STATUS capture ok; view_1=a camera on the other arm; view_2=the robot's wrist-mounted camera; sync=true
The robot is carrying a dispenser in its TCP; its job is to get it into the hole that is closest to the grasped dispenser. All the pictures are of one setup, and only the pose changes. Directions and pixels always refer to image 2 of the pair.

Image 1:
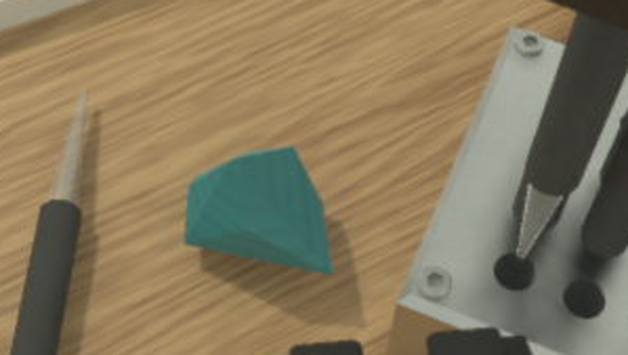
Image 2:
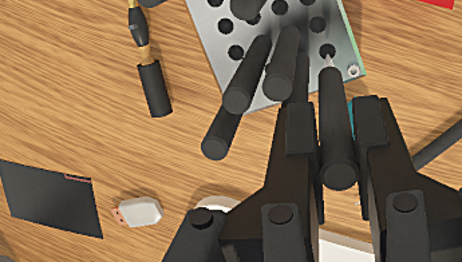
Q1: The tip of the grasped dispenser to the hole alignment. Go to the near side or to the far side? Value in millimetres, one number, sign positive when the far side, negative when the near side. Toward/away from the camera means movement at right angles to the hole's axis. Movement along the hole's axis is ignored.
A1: 0.0

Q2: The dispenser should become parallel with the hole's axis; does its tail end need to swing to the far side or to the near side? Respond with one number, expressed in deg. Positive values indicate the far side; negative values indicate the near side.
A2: 0
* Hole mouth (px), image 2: (327, 51)

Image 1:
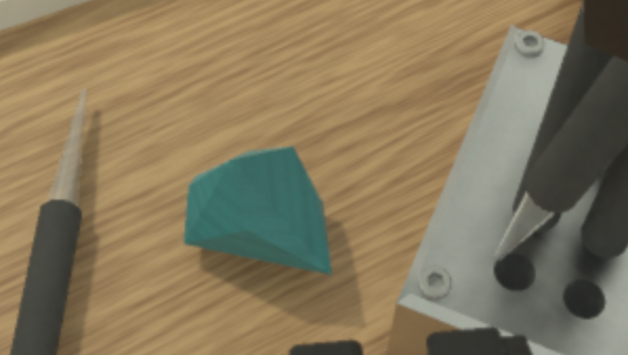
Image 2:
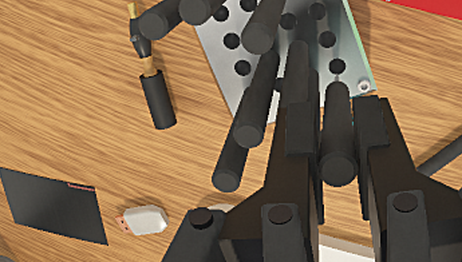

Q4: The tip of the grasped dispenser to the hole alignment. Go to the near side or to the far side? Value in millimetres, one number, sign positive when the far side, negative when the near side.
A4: -4.1

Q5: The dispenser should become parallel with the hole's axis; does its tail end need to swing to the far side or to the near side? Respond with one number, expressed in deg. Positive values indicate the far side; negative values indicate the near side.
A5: 9
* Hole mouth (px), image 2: (337, 66)

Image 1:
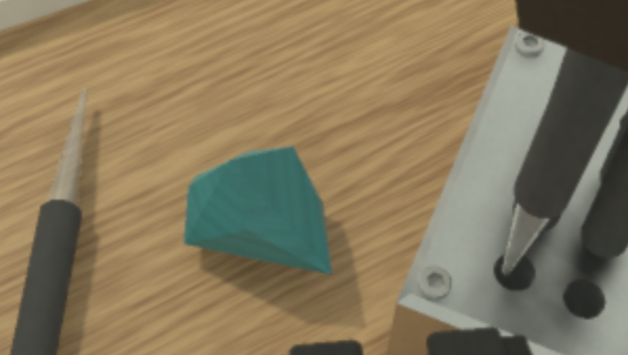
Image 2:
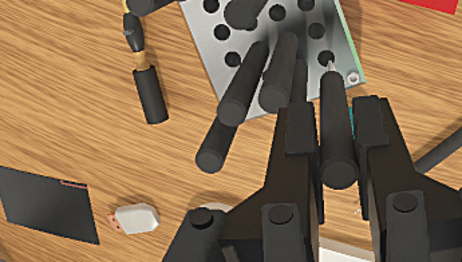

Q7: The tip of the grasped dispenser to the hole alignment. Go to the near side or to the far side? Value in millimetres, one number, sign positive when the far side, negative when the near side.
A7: -1.2

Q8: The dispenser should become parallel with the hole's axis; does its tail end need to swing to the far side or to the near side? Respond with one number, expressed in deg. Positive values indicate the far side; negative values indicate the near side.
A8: 2
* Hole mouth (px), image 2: (326, 58)

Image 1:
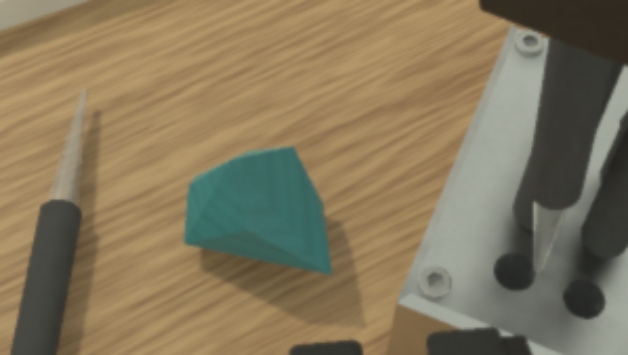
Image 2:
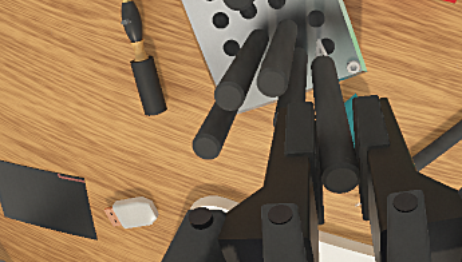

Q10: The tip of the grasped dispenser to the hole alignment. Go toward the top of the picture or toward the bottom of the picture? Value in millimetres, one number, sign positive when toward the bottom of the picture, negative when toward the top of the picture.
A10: 3.0

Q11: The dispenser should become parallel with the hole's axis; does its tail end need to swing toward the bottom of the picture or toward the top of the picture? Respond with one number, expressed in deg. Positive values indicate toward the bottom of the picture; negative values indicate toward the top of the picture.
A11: -5
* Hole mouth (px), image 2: (326, 46)

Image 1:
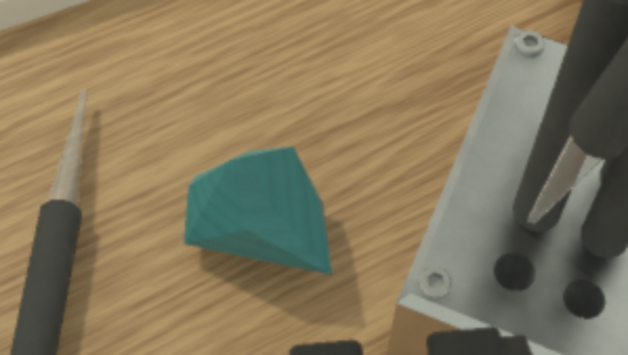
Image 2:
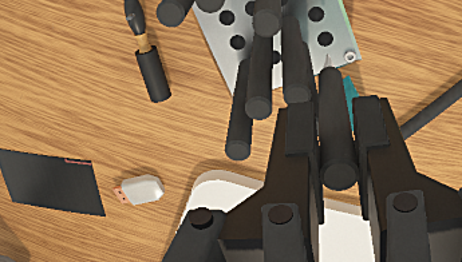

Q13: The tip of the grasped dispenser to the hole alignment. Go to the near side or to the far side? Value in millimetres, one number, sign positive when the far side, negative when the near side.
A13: -0.5

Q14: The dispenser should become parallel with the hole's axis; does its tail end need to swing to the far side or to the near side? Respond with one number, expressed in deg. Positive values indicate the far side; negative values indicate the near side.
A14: 8
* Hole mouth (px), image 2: (325, 39)

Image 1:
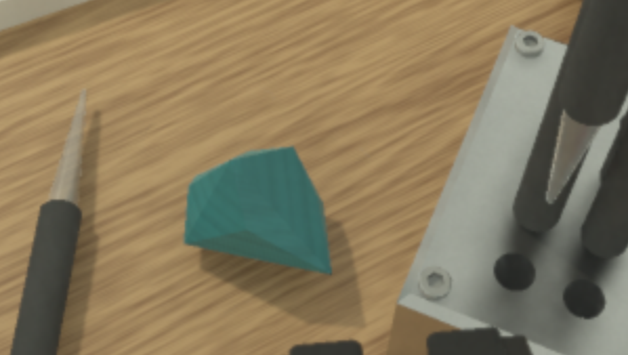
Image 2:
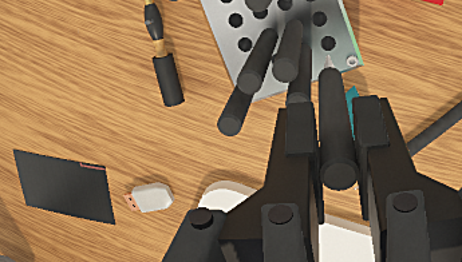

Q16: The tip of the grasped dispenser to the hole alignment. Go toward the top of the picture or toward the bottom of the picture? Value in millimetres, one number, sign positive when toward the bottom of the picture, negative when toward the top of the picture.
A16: 1.0

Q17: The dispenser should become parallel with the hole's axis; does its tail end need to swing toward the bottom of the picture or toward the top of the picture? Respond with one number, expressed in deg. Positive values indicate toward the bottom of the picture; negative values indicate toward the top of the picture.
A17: 0
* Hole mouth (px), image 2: (328, 43)
